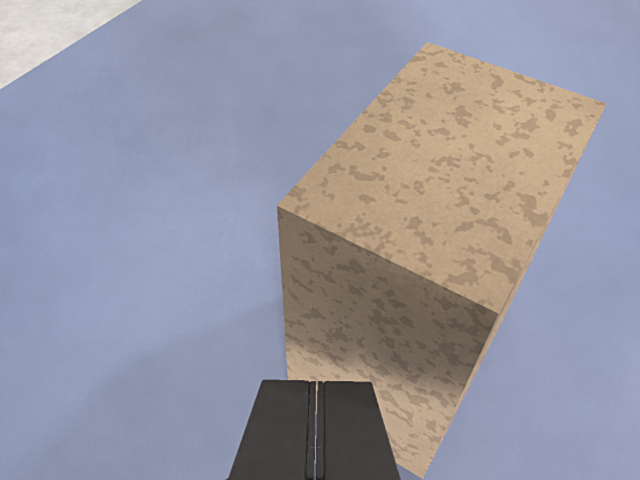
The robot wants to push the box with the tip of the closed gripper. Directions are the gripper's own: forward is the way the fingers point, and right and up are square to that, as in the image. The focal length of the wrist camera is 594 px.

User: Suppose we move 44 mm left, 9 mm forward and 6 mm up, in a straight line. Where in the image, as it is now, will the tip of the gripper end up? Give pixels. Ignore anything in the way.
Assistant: [94, 360]

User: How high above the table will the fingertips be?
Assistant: 52 mm

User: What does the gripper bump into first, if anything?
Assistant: Nothing
